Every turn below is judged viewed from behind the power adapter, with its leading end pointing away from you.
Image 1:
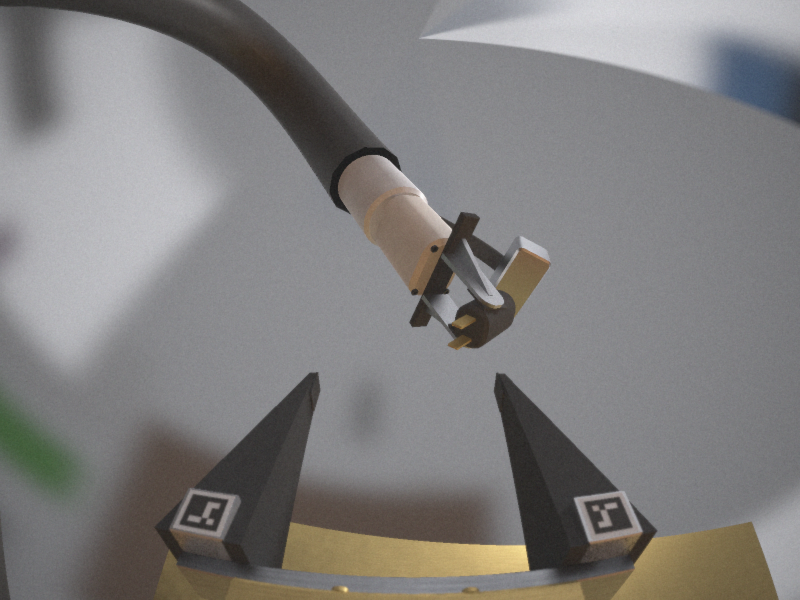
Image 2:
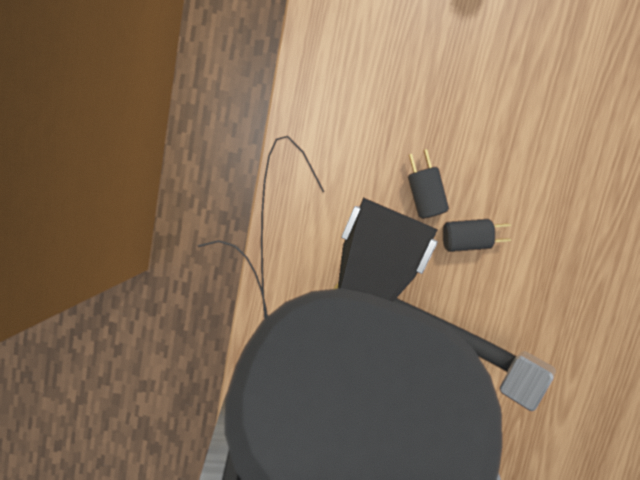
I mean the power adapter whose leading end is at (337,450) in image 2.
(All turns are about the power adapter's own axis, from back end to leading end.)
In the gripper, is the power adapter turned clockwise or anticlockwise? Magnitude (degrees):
Clockwise, 18°

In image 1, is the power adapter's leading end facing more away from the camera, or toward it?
Toward

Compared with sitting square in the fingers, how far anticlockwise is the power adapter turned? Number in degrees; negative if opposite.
-18

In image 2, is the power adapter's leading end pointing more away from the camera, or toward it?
Away
